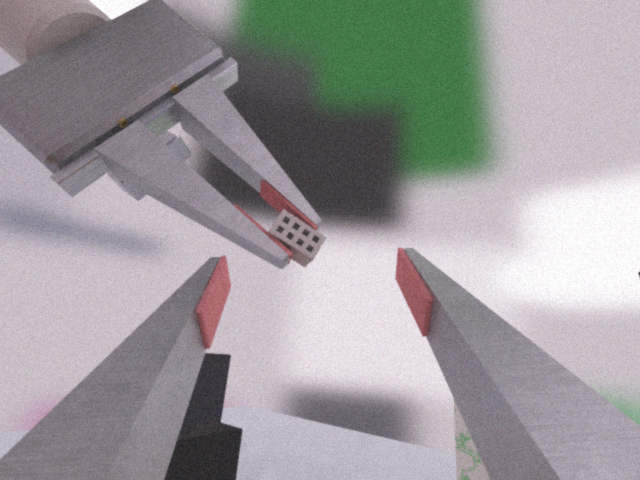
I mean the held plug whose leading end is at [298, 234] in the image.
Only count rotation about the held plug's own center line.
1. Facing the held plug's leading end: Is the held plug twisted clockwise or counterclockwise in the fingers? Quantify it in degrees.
11° counterclockwise
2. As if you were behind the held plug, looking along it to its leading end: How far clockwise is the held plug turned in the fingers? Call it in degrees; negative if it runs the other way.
11
